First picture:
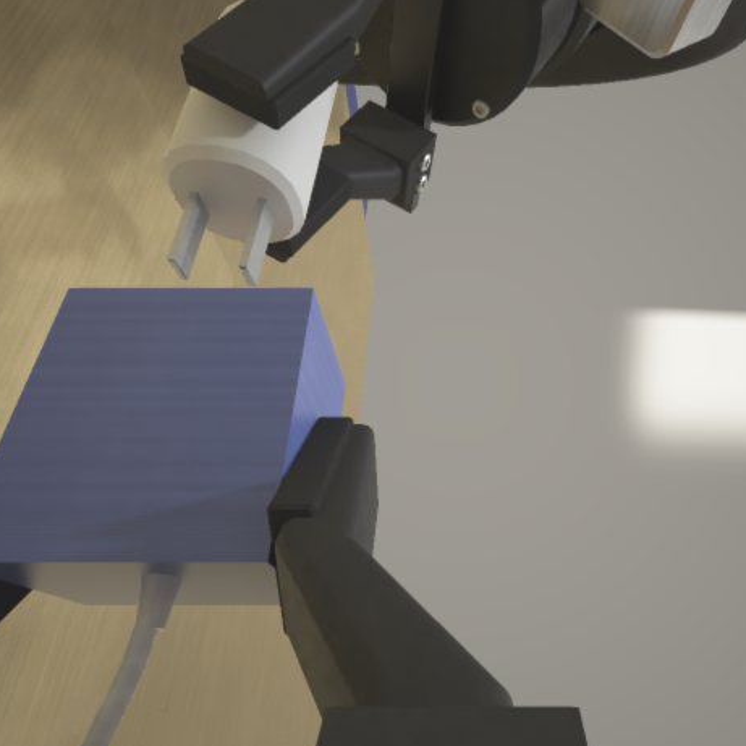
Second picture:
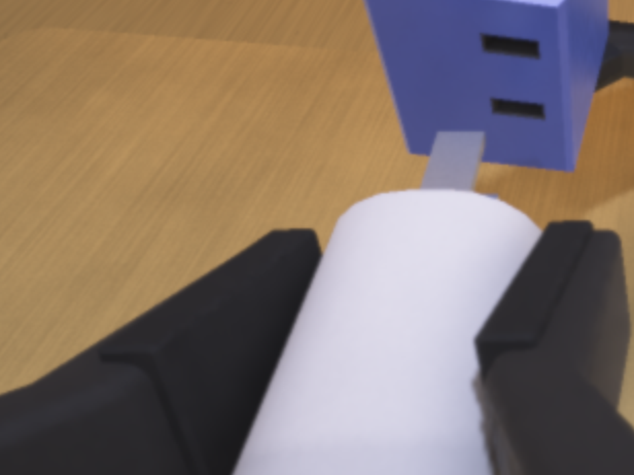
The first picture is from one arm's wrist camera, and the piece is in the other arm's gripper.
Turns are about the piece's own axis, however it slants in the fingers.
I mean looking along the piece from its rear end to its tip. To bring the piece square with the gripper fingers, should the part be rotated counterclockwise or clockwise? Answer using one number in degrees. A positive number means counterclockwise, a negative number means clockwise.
+6.9
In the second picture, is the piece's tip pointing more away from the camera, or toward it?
Away
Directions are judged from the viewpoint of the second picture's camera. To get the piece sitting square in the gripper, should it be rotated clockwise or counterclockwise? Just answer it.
Counterclockwise
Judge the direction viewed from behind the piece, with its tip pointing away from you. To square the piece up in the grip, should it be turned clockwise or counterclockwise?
Counterclockwise
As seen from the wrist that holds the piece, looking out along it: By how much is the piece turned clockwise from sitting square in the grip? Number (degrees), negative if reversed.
+6.9
